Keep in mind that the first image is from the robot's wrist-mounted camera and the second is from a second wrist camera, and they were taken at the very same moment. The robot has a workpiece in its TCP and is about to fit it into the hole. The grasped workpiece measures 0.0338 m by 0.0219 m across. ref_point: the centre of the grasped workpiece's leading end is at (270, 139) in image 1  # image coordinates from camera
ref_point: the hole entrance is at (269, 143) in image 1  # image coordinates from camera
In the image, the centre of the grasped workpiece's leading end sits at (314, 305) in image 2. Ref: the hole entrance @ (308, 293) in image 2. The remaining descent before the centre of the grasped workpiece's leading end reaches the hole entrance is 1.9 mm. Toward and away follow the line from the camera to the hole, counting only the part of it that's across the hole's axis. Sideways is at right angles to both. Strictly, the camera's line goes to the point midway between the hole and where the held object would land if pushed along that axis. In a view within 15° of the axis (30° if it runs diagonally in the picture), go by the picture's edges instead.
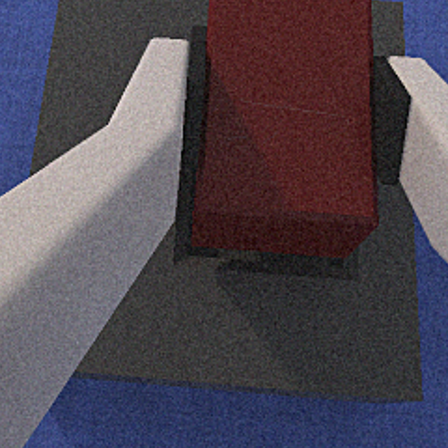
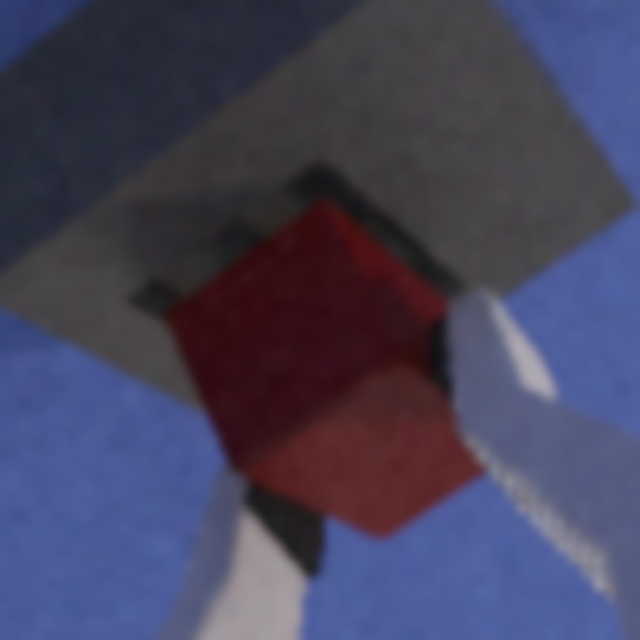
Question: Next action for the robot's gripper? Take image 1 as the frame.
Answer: It's lined up and straight, so guide it straight in.
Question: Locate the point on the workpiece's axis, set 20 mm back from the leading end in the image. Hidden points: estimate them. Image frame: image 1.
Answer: (287, 91)
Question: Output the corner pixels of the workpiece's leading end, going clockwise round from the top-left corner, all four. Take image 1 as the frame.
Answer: (211, 39), (336, 49), (338, 253), (197, 241)
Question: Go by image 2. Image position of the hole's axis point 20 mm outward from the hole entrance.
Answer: (375, 430)
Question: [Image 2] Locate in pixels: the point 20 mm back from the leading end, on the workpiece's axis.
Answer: (384, 444)
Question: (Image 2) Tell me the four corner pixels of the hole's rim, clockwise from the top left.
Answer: (146, 296), (315, 174), (451, 290), (303, 391)
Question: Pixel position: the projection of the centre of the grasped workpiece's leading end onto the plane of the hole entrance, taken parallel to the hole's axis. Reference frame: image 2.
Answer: (308, 293)
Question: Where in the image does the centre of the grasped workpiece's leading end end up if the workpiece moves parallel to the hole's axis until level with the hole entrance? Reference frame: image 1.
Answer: (269, 143)
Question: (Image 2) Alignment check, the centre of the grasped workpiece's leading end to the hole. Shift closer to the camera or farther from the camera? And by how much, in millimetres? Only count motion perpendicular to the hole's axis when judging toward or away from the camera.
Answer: 0.0 mm
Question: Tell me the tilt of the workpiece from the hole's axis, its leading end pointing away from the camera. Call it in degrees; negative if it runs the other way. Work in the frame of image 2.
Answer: 0
